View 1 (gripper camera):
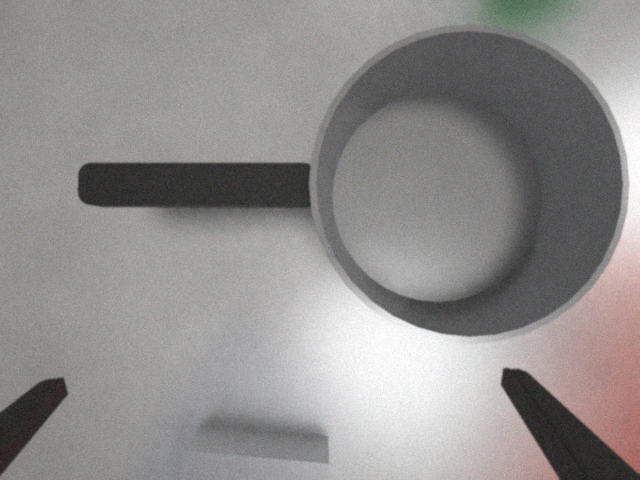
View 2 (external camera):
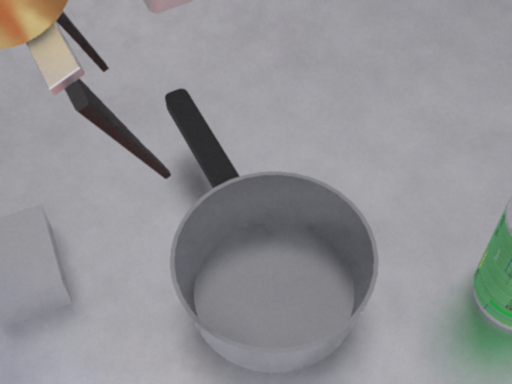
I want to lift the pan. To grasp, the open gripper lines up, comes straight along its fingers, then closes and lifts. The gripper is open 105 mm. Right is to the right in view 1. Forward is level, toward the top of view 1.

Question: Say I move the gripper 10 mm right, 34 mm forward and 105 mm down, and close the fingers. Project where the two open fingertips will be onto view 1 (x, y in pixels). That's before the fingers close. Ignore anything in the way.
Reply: [216, 244] and [430, 239]

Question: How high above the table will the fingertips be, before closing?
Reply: 67 mm

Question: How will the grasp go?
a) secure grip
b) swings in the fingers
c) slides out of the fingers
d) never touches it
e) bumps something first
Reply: d

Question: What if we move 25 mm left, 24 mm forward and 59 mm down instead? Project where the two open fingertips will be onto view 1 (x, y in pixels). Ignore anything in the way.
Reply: [96, 270] and [369, 264]
